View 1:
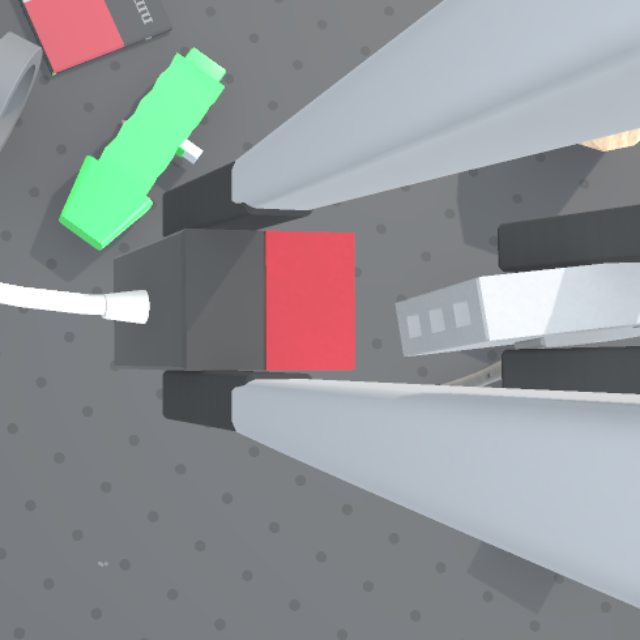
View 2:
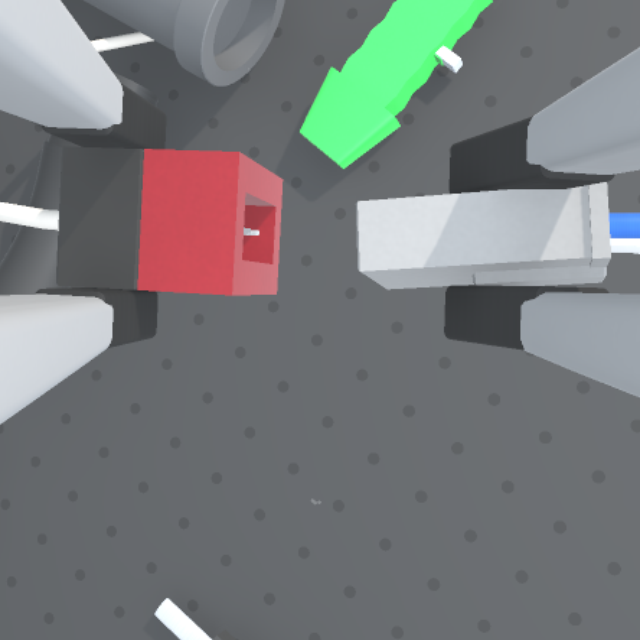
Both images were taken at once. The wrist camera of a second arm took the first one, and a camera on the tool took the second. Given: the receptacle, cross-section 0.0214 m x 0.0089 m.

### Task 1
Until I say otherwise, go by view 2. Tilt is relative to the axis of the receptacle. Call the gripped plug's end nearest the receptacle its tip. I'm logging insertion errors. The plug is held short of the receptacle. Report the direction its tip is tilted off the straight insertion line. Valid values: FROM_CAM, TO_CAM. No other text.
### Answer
FROM_CAM

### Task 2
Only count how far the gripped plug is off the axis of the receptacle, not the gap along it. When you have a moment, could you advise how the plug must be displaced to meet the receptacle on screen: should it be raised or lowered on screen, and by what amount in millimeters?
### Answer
Raised, 1.7 mm

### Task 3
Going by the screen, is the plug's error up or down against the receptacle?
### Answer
The error is down on the screen.

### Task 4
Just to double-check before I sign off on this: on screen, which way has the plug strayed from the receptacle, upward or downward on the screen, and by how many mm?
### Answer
Downward, 1.7 mm

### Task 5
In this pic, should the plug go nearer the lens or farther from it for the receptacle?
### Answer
Farther

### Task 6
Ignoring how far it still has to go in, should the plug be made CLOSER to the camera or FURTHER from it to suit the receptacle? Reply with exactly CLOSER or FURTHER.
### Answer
FURTHER

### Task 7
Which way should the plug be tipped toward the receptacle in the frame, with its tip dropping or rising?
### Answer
rising

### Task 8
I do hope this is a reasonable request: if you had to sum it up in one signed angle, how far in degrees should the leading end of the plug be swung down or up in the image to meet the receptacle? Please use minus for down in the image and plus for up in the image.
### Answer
+6°

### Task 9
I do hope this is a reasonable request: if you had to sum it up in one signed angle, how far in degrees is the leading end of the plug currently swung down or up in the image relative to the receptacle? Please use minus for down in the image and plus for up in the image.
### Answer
-6°
